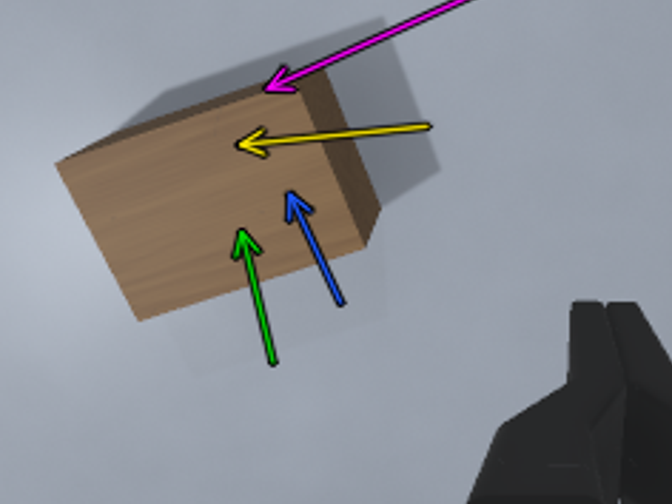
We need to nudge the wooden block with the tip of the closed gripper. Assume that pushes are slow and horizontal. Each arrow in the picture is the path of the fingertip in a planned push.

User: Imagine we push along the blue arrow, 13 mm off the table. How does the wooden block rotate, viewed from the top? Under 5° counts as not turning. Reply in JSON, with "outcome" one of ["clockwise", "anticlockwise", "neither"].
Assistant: {"outcome": "anticlockwise"}

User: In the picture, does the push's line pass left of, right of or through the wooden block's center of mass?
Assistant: Right of it

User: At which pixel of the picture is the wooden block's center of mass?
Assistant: [232, 187]

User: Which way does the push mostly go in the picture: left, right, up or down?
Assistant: up

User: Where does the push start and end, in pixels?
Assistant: From [341, 303] to [290, 194]
